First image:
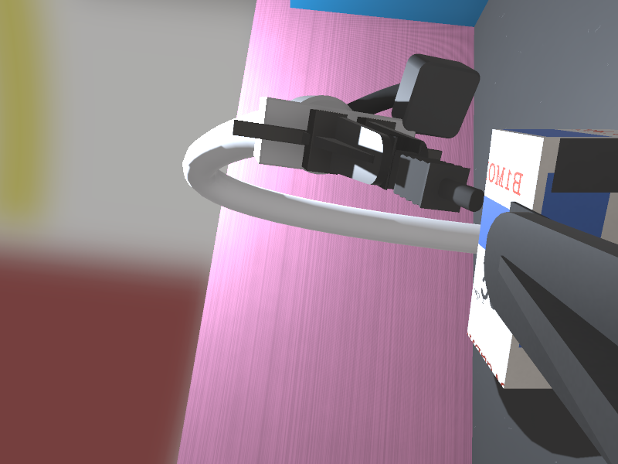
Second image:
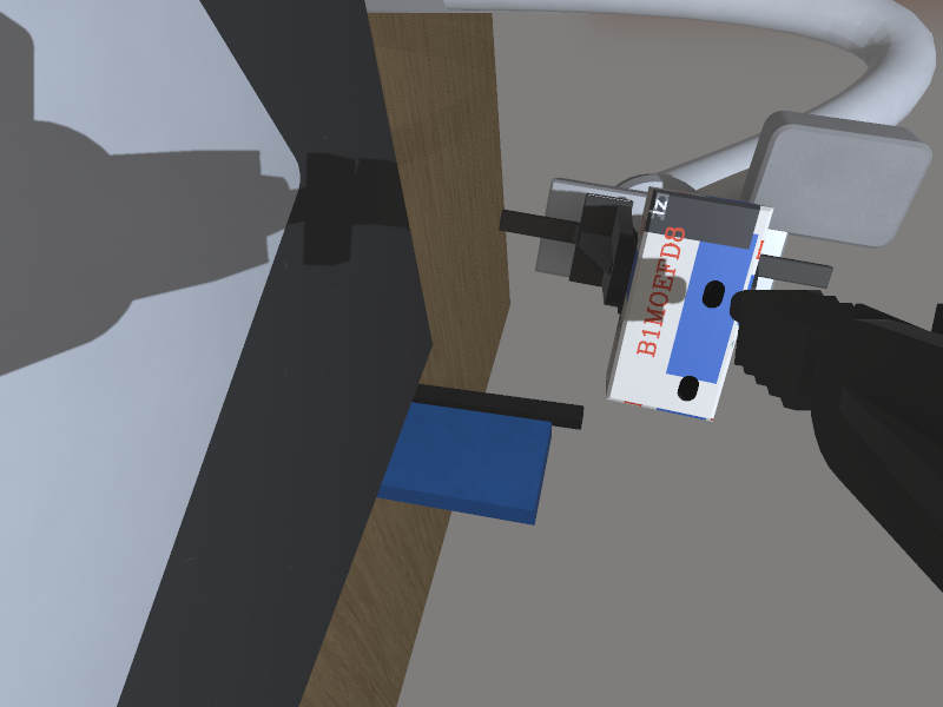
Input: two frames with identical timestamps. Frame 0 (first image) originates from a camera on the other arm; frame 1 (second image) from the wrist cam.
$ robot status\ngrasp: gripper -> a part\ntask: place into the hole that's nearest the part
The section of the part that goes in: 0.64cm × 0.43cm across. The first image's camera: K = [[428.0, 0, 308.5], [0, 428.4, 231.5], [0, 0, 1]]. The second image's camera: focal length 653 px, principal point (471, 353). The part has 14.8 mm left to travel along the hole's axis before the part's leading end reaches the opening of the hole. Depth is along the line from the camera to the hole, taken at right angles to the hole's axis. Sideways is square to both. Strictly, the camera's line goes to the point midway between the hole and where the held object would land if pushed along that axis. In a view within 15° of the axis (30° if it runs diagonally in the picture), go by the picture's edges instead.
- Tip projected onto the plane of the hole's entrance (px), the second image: (728, 292)
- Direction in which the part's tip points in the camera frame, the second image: [0.01, -0.30, 0.95]
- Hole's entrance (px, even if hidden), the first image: (512, 218)
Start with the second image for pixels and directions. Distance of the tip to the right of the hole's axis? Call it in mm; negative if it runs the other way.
3
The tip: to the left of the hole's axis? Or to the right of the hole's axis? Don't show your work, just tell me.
Right
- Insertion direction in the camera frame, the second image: [0.20, -0.27, 0.94]
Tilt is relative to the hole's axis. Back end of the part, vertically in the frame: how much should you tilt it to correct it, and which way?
1.8°, up
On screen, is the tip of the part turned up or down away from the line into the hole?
up
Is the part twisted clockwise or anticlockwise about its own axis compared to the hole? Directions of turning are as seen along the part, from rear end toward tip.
Anticlockwise
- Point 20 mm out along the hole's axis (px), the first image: (480, 200)
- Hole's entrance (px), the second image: (713, 294)
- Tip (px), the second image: (740, 305)
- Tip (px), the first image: (476, 200)
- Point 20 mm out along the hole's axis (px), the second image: (727, 312)
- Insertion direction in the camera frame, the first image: [0.00, 0.30, -0.95]
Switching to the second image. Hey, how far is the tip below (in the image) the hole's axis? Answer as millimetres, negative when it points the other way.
0
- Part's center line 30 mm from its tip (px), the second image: (808, 347)
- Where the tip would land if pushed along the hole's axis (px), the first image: (499, 215)
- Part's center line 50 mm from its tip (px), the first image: (403, 171)
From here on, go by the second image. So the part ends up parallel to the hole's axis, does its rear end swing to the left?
Yes
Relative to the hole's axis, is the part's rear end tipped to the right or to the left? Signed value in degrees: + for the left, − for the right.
-11.1
